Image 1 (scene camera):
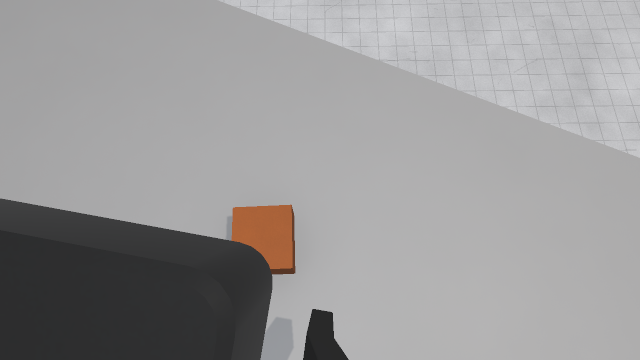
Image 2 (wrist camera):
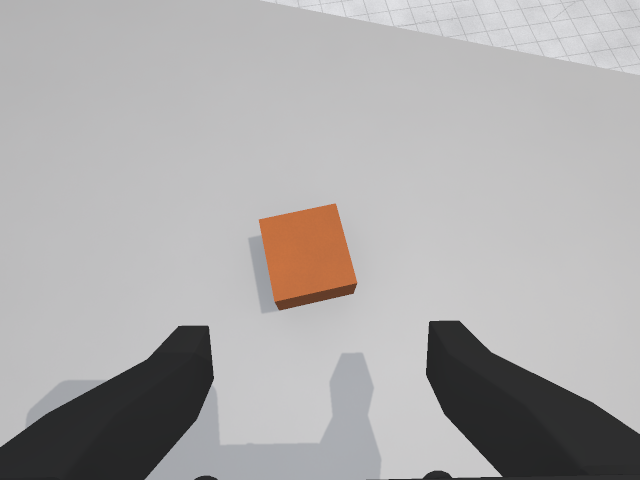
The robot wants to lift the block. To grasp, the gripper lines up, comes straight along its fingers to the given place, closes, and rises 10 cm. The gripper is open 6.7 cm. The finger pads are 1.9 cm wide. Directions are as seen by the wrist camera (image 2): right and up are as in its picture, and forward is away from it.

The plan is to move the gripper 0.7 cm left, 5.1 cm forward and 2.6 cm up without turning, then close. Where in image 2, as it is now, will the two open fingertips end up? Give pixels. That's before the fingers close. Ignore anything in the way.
[226, 261] and [379, 258]

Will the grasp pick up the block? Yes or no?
Yes
